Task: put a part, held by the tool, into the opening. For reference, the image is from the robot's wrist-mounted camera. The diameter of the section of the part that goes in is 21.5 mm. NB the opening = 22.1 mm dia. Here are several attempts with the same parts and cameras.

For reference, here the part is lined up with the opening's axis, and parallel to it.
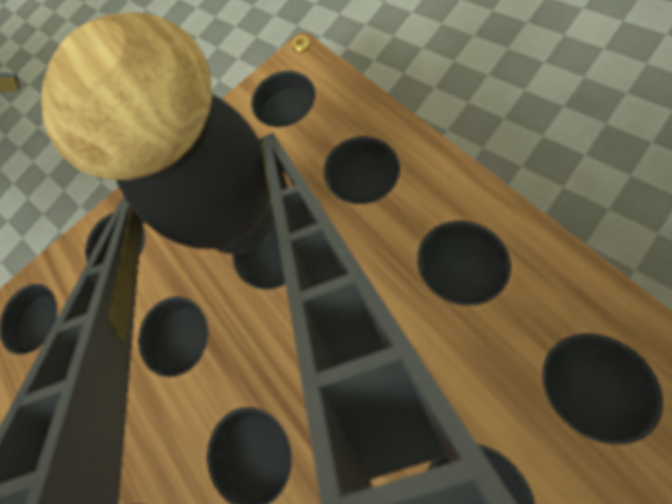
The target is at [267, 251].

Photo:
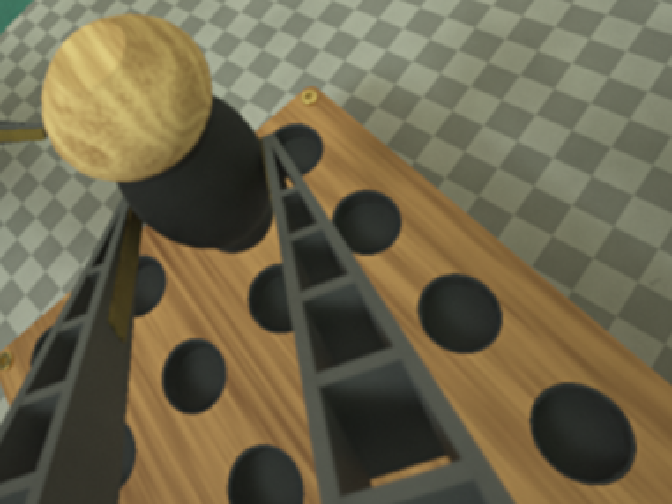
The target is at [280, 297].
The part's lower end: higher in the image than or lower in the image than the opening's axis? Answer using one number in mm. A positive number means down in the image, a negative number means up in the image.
-7.5
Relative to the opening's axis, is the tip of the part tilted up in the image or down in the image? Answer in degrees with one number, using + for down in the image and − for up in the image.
-1

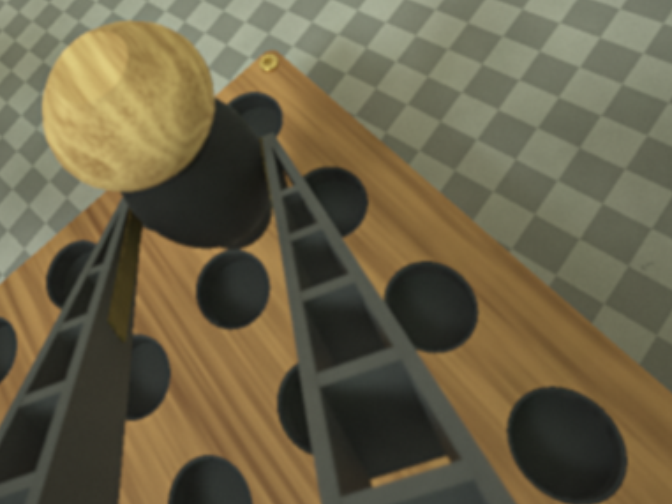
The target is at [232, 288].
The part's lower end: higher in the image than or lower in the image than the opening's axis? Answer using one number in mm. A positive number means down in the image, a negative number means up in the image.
-14.6
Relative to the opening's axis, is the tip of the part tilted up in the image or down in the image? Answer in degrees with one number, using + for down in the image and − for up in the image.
0

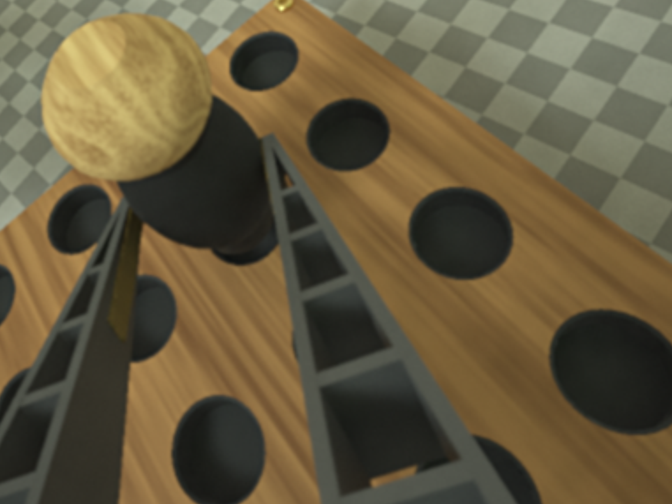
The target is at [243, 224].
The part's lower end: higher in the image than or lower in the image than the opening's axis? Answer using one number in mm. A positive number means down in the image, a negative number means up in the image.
-0.1
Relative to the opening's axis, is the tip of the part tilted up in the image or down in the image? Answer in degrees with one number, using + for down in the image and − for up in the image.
0

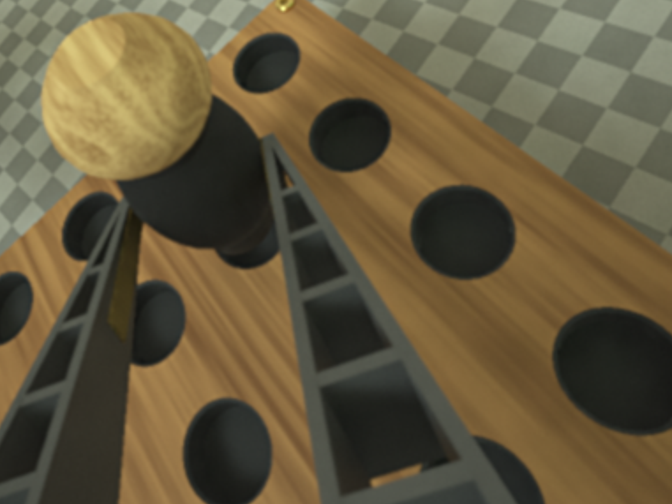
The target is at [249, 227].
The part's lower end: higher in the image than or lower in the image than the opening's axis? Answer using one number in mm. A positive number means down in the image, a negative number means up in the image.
-0.3
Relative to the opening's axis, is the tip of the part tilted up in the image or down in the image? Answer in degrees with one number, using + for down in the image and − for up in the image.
1

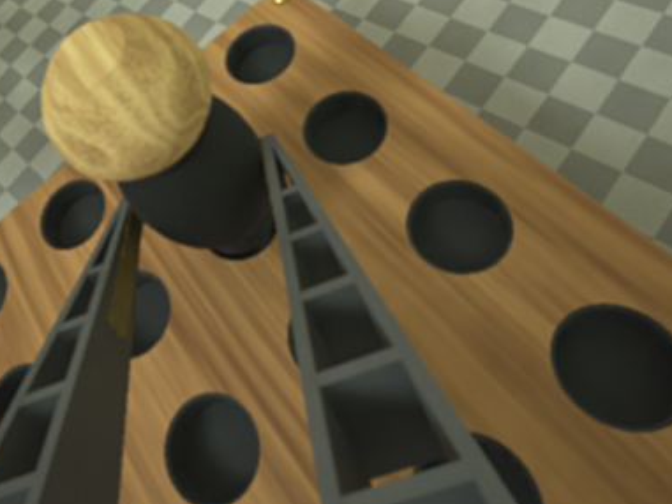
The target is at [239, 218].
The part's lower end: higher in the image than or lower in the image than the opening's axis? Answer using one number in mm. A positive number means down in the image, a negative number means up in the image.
0.1
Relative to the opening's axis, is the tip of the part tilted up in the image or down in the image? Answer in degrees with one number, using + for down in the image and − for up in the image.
0

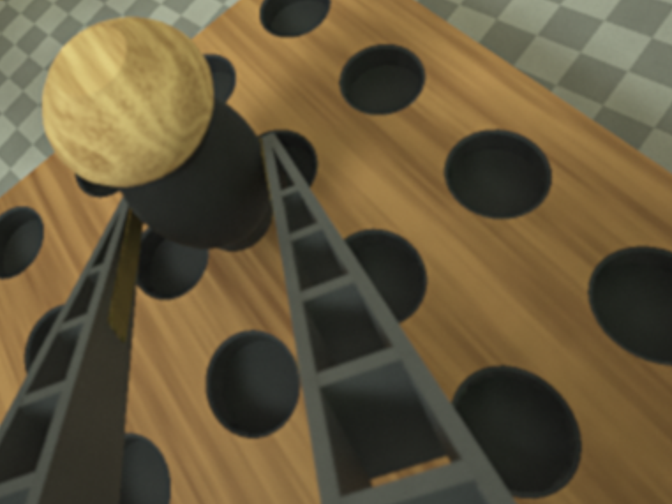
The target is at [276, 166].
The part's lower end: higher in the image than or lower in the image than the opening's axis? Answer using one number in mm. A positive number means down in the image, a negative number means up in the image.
12.9
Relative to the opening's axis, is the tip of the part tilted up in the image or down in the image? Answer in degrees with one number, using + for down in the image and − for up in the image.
0

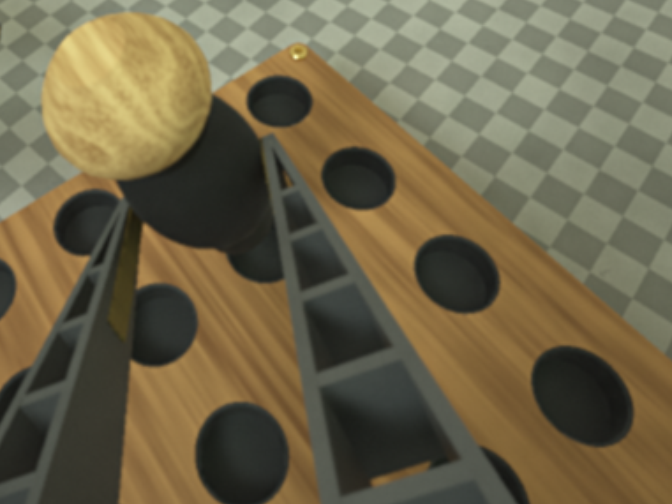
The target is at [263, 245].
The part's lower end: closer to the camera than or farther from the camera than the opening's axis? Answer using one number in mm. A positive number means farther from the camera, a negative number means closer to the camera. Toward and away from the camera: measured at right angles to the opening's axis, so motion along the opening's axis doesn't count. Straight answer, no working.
-1.6
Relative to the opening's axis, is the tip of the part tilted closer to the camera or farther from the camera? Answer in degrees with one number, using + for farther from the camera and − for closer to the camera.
4
